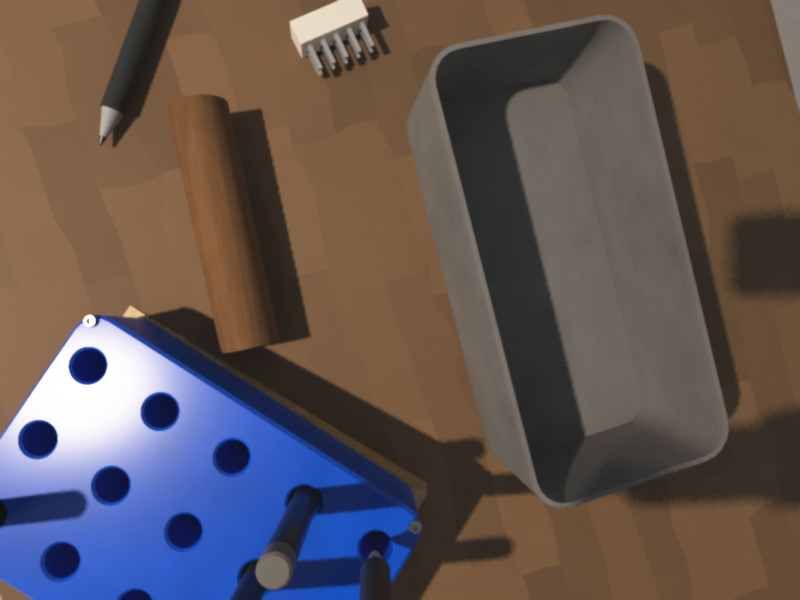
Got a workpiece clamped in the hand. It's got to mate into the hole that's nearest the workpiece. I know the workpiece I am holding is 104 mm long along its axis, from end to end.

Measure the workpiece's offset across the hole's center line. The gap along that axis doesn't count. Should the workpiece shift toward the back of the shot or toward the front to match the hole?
Toward the back
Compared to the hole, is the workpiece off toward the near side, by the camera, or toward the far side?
Toward the near side, 3.5 mm.
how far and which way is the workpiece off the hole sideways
0.8 mm left
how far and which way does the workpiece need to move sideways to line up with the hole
0.8 mm right
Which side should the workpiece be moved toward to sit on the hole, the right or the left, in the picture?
right
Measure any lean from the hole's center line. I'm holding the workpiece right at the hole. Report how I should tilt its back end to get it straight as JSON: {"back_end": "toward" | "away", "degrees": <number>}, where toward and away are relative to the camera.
{"back_end": "toward", "degrees": 2}
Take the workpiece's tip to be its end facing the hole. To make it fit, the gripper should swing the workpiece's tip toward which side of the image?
Right
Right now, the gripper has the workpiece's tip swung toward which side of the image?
Left
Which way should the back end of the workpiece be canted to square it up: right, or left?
It should be canted left.
